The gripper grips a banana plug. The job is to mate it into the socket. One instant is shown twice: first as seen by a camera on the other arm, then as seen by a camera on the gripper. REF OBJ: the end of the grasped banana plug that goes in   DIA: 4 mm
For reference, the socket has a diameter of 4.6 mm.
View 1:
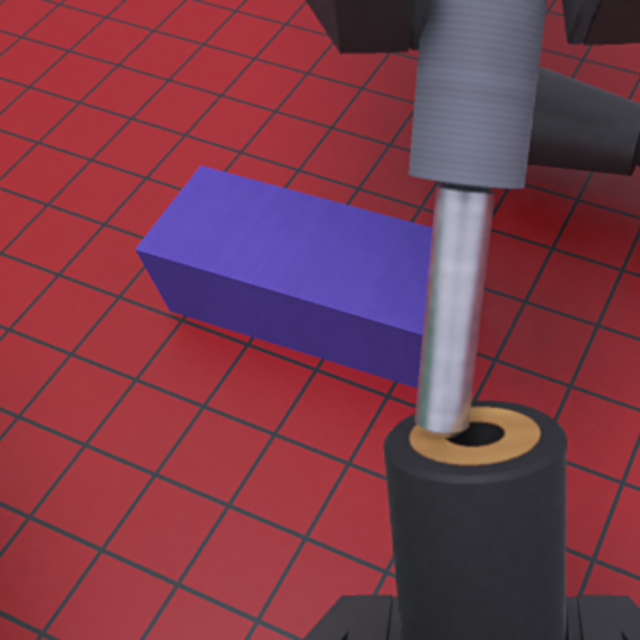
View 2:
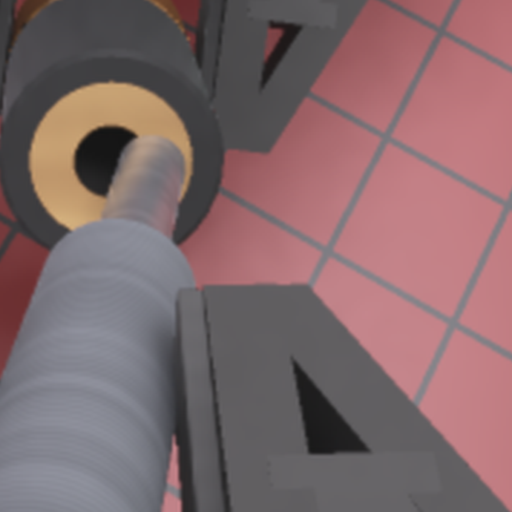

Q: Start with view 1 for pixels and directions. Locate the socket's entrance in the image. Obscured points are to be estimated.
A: (474, 434)
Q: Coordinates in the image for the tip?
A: (440, 430)
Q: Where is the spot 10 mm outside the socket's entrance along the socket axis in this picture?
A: (469, 305)
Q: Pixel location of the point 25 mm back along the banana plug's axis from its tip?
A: (478, 69)
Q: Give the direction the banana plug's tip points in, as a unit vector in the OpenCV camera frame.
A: [-0.11, 0.94, 0.32]
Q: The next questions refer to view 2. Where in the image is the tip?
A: (153, 163)
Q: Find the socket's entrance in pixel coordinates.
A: (111, 161)
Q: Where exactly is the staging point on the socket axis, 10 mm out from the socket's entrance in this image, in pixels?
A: (117, 215)
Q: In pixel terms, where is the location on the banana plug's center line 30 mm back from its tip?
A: (85, 413)
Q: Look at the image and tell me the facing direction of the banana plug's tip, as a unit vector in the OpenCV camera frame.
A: [0.13, -0.21, 0.97]
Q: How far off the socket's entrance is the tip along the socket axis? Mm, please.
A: 0.6 mm
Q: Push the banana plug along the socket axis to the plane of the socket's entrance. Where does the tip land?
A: (152, 160)
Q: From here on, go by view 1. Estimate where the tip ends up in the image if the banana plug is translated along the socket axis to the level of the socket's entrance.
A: (441, 437)
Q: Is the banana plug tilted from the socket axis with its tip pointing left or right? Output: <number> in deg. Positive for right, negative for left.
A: -9
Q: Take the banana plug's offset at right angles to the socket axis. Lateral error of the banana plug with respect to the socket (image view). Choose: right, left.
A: Left
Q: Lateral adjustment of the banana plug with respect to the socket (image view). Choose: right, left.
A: Right
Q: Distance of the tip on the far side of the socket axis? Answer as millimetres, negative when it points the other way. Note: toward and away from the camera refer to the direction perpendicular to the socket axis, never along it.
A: -0.3
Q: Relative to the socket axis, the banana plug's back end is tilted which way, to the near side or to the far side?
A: far side
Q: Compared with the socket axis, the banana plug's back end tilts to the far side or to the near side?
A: far side
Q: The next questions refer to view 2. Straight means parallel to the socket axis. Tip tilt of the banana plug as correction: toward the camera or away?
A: As correction, the tip should be tilted 2° away from the camera.
